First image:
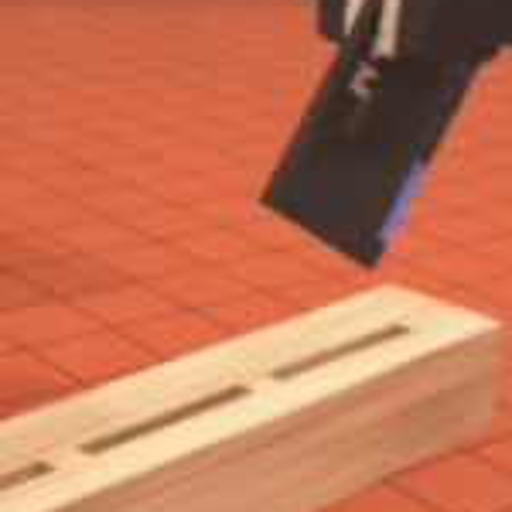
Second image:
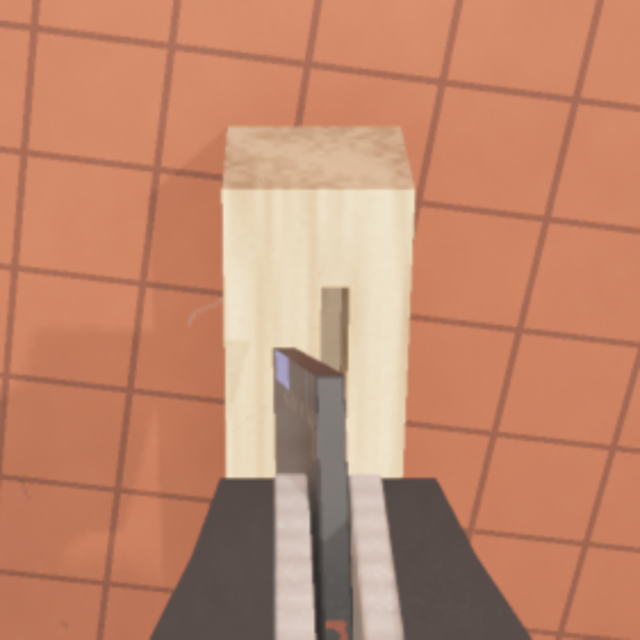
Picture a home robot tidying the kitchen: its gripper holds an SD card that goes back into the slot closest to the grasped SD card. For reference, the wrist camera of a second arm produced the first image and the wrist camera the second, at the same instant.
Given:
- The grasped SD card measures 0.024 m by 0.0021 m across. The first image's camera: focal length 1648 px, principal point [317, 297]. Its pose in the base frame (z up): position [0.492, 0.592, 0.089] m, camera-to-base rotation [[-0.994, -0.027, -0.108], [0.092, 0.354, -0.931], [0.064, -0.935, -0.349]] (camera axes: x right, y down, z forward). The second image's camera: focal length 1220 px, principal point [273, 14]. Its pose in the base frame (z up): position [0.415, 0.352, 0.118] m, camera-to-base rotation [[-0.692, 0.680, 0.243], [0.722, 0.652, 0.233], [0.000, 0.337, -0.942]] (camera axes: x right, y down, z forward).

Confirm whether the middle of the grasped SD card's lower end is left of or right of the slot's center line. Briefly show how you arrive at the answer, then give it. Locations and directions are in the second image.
Leading end at [286, 482], slot at [333, 392]
Gap along the axis ≈ 13.0 mm
Pushed straight in, it lands at [285, 393]
Its miss has a component of 47.9 px left
Scale that way ≈ 9.81 px/mm
Offset = 47.9 / 9.81 = 4.9 mm
So: Left

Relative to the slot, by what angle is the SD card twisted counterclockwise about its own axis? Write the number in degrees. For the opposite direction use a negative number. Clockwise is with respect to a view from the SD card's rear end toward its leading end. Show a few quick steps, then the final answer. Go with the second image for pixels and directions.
Across its leading end, its midline runs from [275, 483] to [298, 482]
Matched to the slot, that would run from [275, 483] to [298, 482]
So it's rolled about 0°
So: 0

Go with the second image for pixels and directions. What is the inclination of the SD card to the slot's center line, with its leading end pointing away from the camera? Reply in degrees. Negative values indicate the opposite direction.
31
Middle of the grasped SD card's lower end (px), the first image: [318, 238]
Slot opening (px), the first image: [342, 351]
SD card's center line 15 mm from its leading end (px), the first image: [376, 126]
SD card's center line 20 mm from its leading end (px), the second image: [313, 526]
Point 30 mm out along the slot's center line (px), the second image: [350, 632]
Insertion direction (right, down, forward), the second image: [0.00, -0.34, 0.94]
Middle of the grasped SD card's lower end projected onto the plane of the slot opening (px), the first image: [311, 339]

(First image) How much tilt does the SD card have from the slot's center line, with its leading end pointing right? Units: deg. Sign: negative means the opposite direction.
-24

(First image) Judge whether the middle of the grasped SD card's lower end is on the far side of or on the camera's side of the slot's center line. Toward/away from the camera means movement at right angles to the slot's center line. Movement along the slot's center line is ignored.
Far side

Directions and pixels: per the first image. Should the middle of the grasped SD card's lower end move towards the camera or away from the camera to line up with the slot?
Towards
